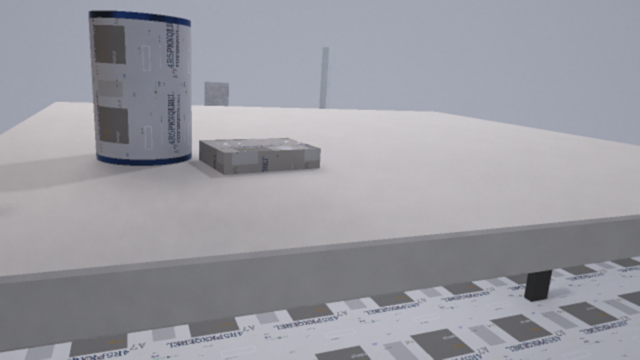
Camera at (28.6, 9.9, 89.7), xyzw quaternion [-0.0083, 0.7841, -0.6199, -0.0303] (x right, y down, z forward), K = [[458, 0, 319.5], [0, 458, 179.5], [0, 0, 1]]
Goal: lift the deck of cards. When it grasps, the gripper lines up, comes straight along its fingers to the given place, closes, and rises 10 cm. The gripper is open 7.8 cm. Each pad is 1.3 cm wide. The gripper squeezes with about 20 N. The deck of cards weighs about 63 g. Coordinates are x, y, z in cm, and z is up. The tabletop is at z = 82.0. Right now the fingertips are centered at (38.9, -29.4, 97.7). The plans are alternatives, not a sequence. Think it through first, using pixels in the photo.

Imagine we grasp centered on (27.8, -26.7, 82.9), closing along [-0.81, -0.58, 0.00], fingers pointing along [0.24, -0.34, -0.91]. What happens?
Open fingertips: (273, 161) and (351, 155)
Their height above the table: 0.9 cm
Way in: a finger hits the deck of cards at (270, 151).
Answer: A finger hits the deck of cards on the way in.

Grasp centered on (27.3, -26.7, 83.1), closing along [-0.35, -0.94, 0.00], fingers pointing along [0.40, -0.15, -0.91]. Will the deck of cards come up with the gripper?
Open fingertips: (303, 162) and (334, 148)
Their height above the table: 1.1 cm
Way in: clear.
The fingers overlap it by 0.4 cm from their tips.
They meet a corner or a slope.
That's too steep for friction to hold.
Answer: No
